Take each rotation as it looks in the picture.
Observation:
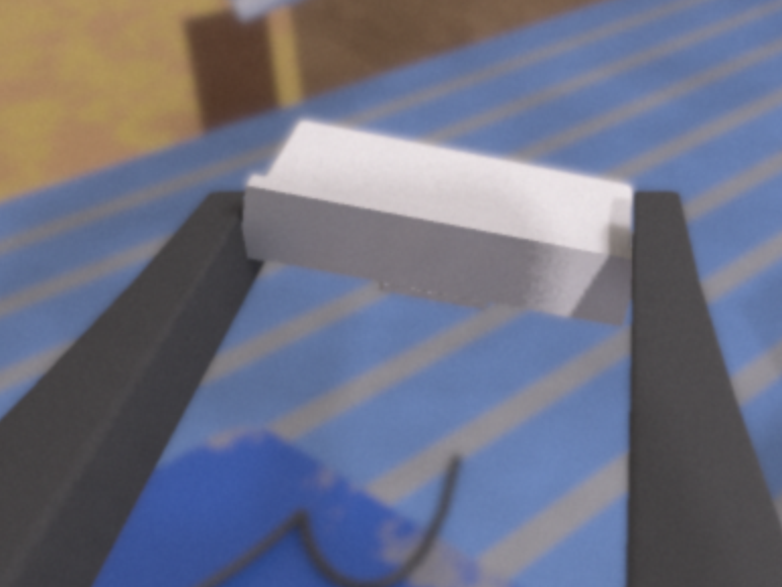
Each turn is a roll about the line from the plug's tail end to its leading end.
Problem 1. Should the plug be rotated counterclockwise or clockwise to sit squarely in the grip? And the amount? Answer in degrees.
13° counterclockwise
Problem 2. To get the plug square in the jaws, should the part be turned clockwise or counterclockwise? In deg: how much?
13° counterclockwise
